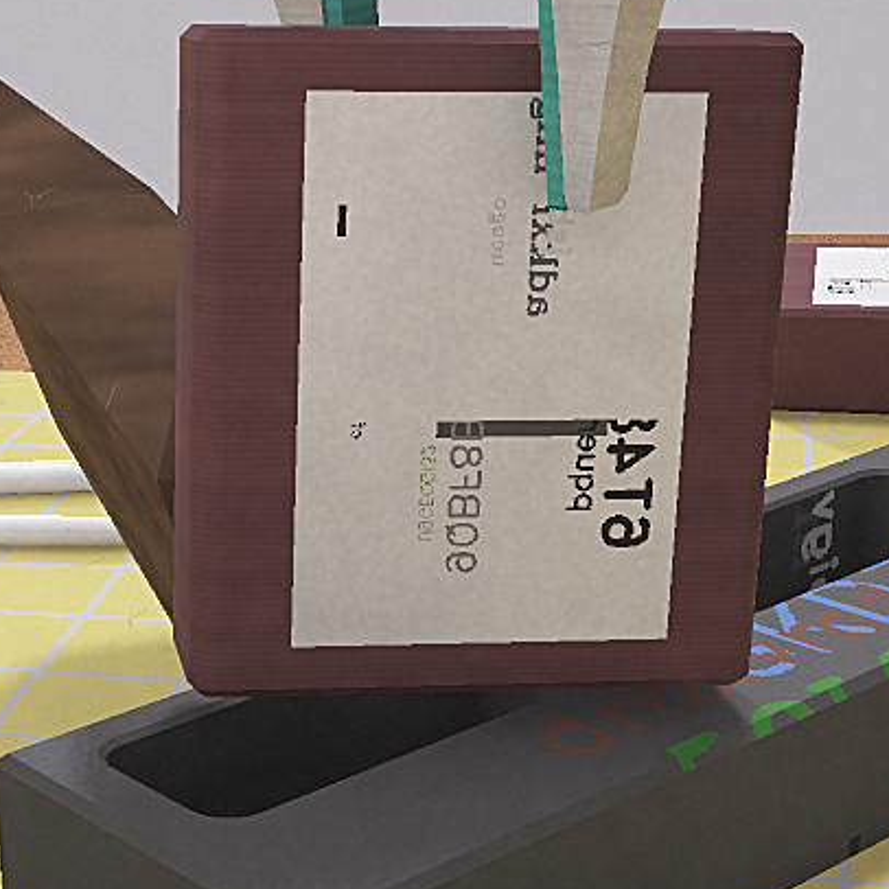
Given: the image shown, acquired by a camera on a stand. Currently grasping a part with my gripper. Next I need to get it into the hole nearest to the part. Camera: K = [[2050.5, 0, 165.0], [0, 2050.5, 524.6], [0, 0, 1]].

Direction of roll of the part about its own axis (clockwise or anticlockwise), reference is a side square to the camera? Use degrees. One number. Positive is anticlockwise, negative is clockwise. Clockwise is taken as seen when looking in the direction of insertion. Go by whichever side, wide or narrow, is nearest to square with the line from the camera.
14.4
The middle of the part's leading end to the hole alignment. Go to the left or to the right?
Left
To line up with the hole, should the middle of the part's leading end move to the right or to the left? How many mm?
7.2 mm left
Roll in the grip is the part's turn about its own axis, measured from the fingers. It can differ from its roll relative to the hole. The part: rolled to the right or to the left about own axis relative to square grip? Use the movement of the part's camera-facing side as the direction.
Left
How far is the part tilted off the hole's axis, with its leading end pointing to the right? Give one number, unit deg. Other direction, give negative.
-2.8
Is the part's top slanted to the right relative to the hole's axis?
Yes
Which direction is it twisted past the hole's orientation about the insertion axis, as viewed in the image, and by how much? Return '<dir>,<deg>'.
clockwise,31.5
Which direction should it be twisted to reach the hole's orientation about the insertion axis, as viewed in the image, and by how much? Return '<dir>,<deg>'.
counterclockwise,31.5
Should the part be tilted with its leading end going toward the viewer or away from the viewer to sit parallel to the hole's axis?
Away
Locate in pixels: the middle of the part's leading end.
(454, 663)
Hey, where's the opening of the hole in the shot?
(378, 699)
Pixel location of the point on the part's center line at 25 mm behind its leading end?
(467, 404)
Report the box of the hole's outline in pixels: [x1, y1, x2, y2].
[89, 602, 646, 823]
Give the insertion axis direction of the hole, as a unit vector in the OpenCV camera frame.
[0.05, 0.95, 0.32]
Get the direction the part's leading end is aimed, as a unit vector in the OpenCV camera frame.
[-0.01, 0.97, 0.26]
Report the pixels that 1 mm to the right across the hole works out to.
10.4
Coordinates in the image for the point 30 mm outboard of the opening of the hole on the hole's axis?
(374, 400)
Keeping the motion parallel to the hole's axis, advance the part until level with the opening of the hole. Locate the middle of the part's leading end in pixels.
(454, 707)
